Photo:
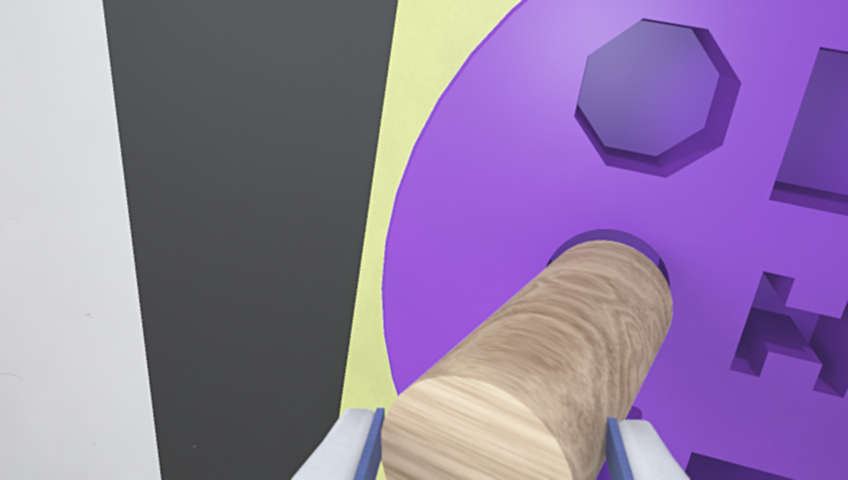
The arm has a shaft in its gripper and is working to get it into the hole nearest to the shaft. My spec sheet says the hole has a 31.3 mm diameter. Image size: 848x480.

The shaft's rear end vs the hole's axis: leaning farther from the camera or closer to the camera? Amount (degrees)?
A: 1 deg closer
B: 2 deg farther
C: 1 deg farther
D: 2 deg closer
D
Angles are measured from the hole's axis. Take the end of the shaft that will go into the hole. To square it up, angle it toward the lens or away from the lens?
Toward the lens
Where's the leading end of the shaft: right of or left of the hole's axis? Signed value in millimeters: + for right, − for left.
0.0
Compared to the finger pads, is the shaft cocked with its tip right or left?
right
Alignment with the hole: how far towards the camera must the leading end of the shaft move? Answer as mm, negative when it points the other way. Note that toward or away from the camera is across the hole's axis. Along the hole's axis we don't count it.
-0.1
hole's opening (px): (604, 288)
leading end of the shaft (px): (605, 302)
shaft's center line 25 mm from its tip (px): (574, 341)
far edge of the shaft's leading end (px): (606, 362)
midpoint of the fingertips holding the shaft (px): (493, 429)
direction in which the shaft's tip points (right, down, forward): [0.47, -0.24, 0.85]
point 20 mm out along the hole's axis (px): (605, 319)
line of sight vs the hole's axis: 20 deg
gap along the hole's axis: 10.1 mm
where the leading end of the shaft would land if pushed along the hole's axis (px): (604, 288)
